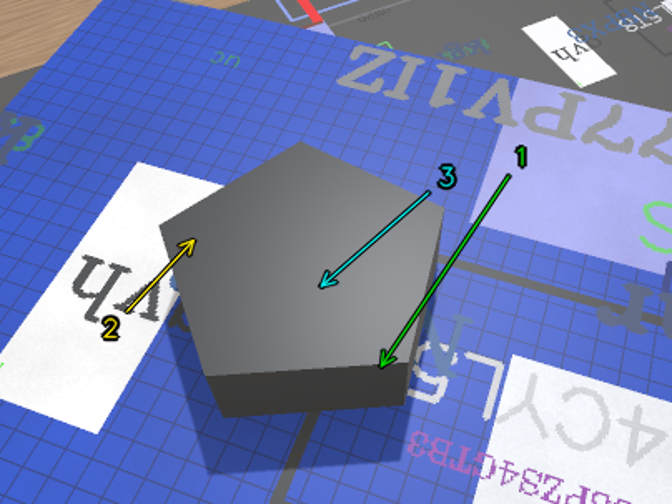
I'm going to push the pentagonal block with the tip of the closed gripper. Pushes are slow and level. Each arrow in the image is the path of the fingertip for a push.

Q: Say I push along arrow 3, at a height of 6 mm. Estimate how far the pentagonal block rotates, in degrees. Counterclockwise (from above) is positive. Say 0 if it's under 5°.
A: 0
